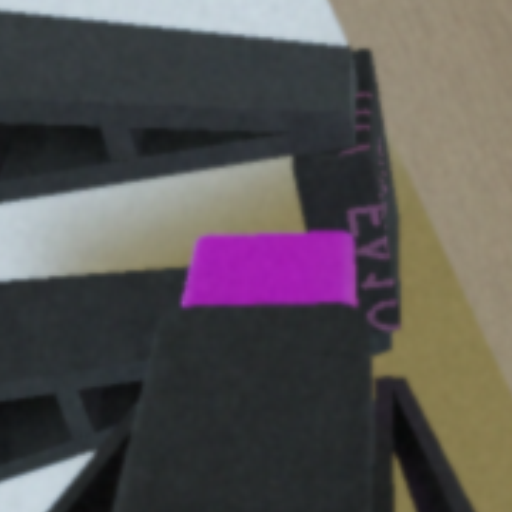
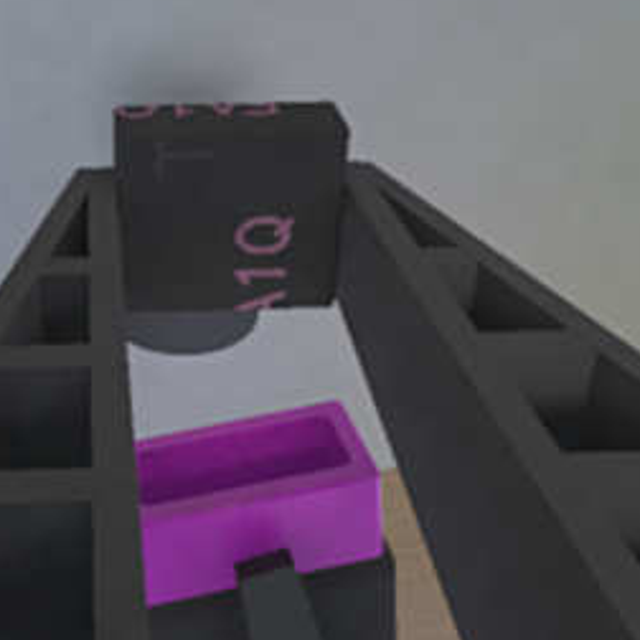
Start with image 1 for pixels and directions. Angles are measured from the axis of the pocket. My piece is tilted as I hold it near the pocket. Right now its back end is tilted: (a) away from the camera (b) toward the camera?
b

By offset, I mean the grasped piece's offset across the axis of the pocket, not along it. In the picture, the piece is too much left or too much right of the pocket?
Too much right

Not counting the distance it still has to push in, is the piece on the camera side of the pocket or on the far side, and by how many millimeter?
On the camera side, 1.8 mm.

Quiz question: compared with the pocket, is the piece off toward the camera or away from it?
Toward it

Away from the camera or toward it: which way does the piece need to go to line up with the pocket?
away
